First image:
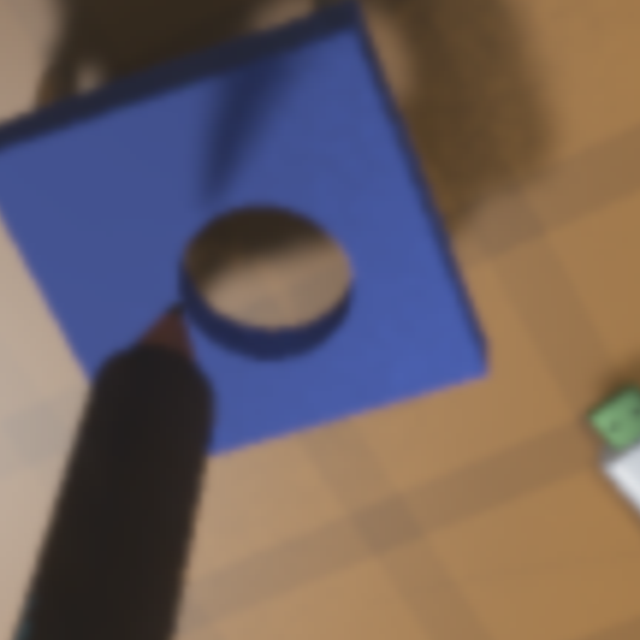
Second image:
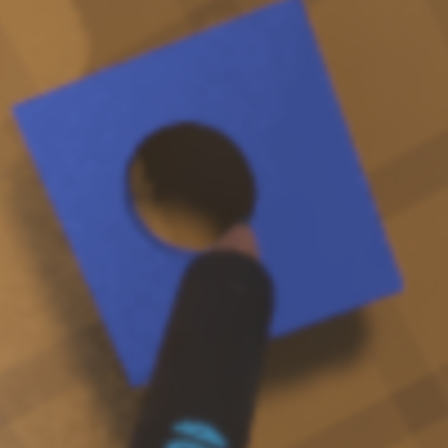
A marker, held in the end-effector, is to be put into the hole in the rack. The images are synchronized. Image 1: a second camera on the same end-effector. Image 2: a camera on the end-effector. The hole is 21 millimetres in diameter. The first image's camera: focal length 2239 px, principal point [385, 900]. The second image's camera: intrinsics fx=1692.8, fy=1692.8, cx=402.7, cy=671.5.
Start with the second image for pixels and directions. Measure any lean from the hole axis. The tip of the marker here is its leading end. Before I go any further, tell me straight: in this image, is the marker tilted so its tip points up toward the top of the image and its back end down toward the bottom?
Yes

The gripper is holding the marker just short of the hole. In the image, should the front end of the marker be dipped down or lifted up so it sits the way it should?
down

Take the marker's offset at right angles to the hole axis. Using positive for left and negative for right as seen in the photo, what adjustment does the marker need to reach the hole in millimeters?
+9.4 mm

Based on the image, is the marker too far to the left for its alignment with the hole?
No

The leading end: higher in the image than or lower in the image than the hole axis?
lower

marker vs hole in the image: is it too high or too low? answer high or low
low

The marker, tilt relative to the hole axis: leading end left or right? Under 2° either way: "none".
none
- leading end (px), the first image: [176, 307]
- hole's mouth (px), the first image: [265, 285]
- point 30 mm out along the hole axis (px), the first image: [247, 433]
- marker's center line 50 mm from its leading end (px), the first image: [129, 498]
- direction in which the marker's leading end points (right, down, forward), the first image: [0.02, -0.58, 0.81]
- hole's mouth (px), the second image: [189, 191]
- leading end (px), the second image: [245, 221]
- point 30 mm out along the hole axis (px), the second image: [164, 225]
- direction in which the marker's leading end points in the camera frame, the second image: [0.02, -0.58, 0.81]
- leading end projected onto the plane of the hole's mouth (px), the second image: [250, 210]
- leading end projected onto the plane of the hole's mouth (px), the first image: [184, 262]
